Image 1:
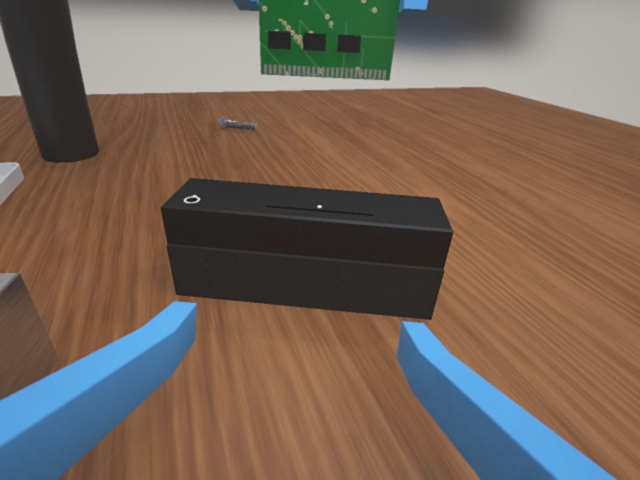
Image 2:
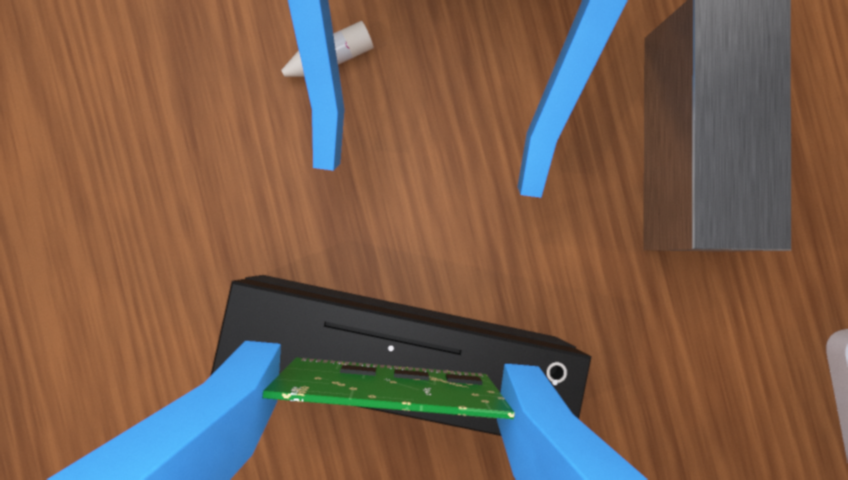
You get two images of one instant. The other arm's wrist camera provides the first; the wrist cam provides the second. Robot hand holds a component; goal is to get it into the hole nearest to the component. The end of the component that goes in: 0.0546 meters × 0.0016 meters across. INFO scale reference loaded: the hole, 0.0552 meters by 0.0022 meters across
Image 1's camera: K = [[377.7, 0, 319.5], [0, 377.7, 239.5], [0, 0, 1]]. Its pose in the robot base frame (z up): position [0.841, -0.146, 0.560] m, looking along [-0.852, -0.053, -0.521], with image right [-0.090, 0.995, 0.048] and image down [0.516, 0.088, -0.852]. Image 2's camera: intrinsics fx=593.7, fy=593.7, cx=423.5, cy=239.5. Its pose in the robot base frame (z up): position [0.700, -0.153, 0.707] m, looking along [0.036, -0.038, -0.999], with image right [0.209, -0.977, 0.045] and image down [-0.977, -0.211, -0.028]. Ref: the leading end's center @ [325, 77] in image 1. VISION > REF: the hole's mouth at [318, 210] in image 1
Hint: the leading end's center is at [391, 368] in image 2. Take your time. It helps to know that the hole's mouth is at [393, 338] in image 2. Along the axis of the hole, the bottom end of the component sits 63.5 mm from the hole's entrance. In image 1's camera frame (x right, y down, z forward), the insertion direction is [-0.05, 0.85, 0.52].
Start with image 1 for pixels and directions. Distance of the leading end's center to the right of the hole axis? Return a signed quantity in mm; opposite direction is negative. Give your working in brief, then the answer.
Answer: Leading end at [325, 77], hole at [318, 210]
Gap along the axis ≈ 63.5 mm
Pushed straight in, it lands at [318, 210]
Its miss has a component of 0.0 px to the left
Scale that way ≈ 1.95 px/mm
Offset = 0.0 / 1.95 = 0.0 mm
Answer: 0.0
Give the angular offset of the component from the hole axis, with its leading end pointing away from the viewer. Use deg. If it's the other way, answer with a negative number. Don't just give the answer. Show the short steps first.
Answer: If it were straight, the component would be seen about 82° from end-on
It's seen about 82° from end-on
Its tail end leans 82 - 82 = 0°
Answer: 0
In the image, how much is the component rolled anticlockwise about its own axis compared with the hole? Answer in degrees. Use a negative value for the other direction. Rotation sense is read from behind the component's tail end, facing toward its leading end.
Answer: +7
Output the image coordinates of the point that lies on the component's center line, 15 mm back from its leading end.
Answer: [327, 37]
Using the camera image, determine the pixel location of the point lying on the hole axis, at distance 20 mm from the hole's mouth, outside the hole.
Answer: [320, 173]
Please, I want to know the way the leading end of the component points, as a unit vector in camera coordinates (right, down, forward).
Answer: [-0.05, 0.85, 0.52]
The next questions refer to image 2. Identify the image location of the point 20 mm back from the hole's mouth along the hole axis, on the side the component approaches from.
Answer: [392, 346]
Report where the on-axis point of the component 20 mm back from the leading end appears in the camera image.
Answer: [390, 383]
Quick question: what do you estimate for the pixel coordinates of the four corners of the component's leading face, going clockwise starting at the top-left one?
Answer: [298, 357], [483, 373], [482, 379], [298, 363]
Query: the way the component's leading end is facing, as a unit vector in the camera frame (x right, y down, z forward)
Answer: [-0.04, 0.03, 1.00]
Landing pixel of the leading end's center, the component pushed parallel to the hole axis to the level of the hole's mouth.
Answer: [393, 338]
